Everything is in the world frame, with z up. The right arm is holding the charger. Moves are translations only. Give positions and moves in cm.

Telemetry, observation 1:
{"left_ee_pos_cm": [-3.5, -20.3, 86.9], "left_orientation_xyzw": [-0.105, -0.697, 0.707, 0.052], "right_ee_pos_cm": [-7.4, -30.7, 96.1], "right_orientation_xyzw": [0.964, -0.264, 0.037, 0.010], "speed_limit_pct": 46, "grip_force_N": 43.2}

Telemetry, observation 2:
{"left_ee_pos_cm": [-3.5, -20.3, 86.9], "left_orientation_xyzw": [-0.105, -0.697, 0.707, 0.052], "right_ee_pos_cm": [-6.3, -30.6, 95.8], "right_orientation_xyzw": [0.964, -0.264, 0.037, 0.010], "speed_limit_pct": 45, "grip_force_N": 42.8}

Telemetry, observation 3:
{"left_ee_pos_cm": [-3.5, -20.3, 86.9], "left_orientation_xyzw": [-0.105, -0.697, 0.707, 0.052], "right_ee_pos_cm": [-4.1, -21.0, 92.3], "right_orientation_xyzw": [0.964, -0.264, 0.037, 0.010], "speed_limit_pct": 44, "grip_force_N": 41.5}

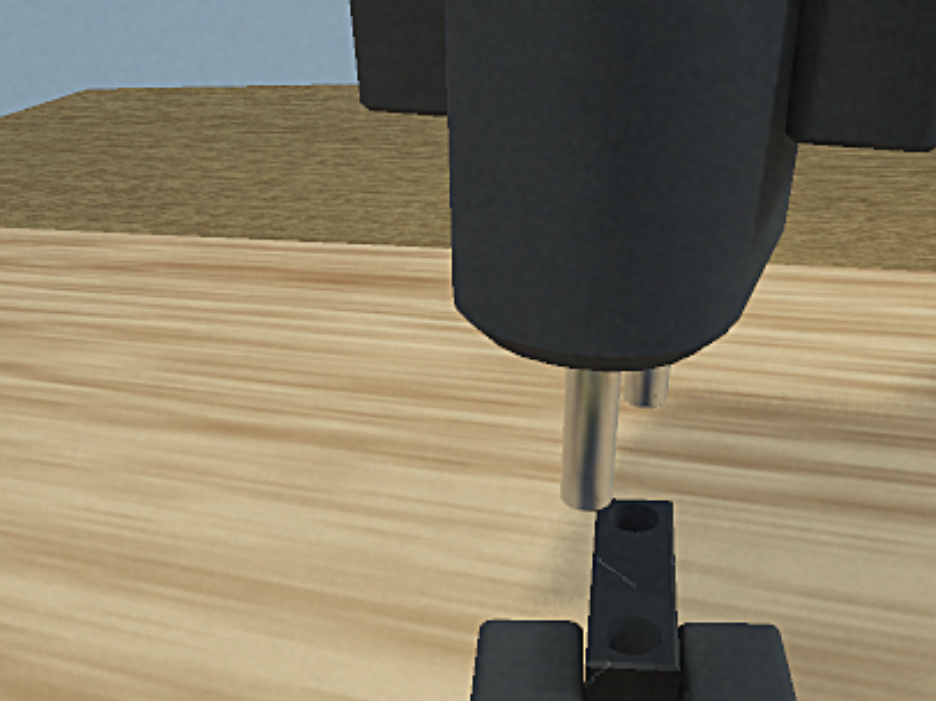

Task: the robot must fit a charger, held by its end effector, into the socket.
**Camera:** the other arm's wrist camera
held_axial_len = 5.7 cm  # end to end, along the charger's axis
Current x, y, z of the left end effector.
[-3.5, -20.3, 86.9]
